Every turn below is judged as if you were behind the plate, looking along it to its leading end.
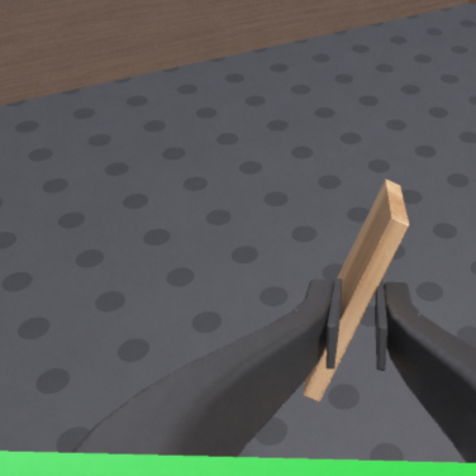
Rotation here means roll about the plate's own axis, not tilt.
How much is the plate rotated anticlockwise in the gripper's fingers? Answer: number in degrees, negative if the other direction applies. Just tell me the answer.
-23
